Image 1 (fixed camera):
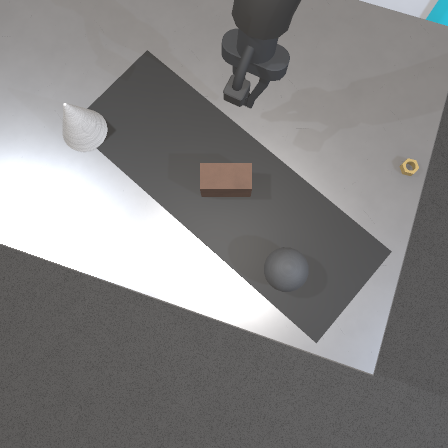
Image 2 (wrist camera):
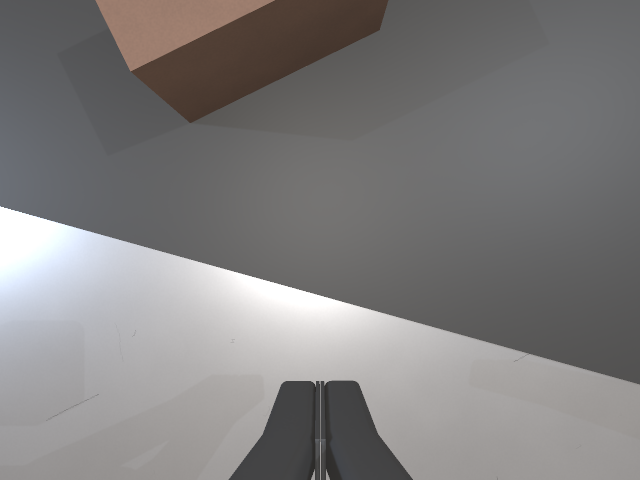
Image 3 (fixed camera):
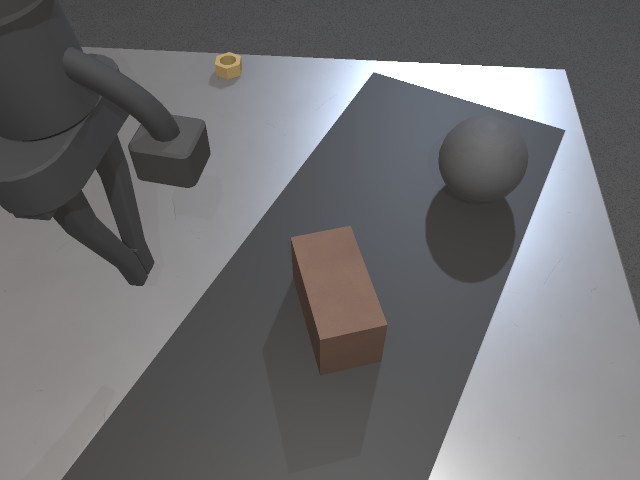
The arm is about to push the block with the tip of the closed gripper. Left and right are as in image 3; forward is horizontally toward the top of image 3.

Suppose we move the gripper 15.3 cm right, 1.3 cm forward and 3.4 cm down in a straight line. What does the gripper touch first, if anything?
The block
